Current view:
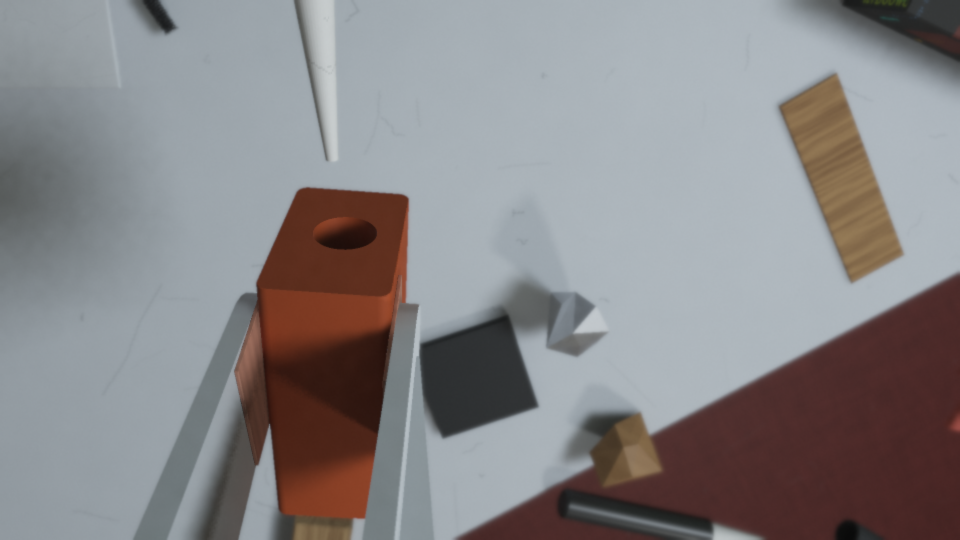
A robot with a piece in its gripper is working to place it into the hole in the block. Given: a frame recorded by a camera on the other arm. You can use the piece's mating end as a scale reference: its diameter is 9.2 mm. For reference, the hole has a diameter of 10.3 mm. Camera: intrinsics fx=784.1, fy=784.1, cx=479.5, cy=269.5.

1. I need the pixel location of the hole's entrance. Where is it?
[345, 232]
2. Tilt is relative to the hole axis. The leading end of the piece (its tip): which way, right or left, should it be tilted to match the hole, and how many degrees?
Left, 4°
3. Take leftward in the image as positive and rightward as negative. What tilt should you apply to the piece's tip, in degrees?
4°
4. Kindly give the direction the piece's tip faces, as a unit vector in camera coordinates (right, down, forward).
[0.02, 0.89, 0.46]
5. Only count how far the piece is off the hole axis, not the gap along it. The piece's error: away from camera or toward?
Toward the camera.
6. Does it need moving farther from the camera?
Yes.
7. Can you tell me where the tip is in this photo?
[332, 159]
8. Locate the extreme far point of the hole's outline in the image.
[344, 217]
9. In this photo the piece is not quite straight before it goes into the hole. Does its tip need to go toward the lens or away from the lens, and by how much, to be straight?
Away from the lens, 7°
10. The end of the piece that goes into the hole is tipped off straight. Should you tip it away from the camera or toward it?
away
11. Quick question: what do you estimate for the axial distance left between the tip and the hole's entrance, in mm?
14.4 mm
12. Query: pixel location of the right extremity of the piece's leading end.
[338, 159]
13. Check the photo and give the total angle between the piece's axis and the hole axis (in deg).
8°
